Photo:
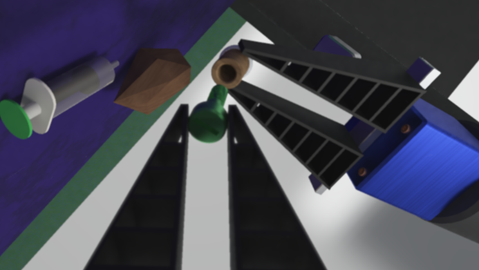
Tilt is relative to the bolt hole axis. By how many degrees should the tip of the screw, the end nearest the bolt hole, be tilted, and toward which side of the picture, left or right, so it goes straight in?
5° to the right
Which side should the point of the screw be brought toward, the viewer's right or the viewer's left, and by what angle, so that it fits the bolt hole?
The viewer's right, 5°
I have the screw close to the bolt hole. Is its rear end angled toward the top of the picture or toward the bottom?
Bottom
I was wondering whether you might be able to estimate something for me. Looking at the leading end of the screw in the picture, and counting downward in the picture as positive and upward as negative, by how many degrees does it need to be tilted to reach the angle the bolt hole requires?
+4°
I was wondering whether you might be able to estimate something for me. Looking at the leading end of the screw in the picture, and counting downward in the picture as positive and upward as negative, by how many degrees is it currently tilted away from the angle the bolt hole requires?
-4°
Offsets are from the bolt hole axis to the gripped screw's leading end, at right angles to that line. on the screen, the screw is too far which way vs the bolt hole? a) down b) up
a
